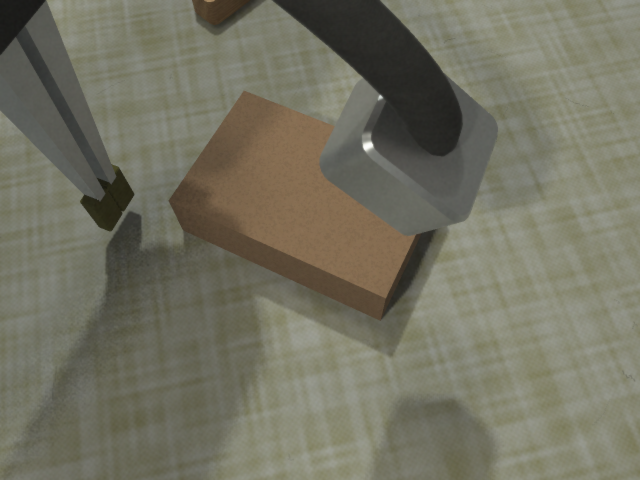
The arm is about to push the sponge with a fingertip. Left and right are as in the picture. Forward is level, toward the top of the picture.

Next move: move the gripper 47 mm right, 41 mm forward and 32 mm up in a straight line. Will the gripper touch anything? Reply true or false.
false
